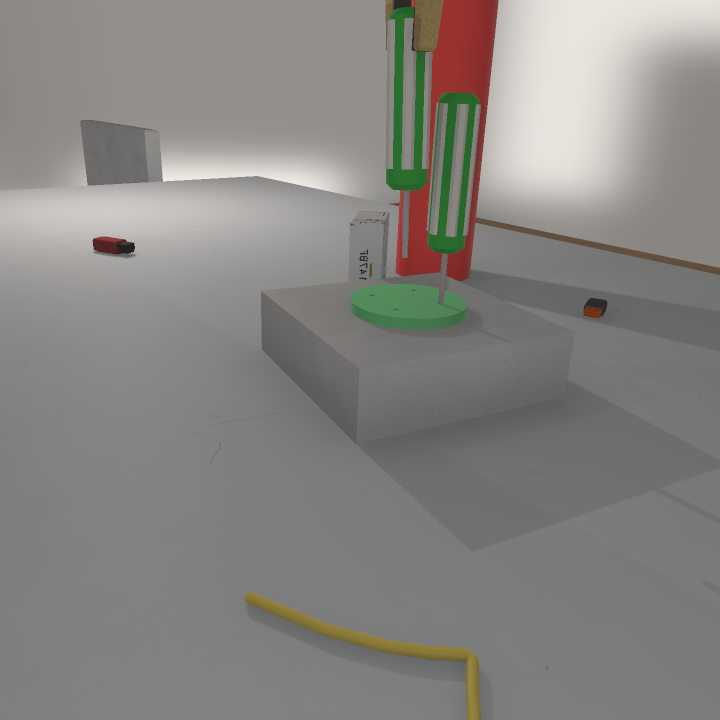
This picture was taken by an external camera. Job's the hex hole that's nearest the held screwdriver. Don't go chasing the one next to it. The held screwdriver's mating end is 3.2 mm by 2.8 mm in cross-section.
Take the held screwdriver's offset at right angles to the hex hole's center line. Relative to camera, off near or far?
Near
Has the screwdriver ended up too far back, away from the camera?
No
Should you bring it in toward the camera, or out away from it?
Out away from it
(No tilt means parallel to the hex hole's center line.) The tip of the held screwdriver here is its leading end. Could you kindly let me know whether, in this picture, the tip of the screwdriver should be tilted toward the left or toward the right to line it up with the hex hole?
The tip should be tilted toward the left.
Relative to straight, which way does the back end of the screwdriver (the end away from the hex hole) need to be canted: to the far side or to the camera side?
Camera side
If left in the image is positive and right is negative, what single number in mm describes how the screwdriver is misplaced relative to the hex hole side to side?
-2.7 mm
